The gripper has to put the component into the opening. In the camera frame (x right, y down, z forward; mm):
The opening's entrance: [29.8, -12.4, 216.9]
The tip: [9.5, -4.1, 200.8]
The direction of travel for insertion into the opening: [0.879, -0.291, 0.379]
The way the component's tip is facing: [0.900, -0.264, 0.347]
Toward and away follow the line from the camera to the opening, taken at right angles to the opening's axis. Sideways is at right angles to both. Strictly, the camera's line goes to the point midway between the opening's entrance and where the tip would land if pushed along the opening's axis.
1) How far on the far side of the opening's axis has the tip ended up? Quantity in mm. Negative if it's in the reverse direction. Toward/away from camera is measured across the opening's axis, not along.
-6.6

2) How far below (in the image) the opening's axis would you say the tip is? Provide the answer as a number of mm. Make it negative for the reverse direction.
+1.5

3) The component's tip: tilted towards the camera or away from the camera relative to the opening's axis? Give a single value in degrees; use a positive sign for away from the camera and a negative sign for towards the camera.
-1.9

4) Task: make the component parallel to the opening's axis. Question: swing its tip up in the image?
Yes
